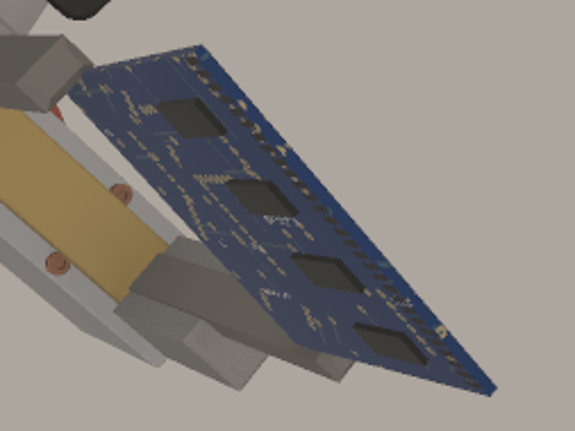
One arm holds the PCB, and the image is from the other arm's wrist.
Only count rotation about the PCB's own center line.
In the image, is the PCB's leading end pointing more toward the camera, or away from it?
toward

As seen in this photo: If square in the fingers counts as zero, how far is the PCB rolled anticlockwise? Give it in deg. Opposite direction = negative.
-5
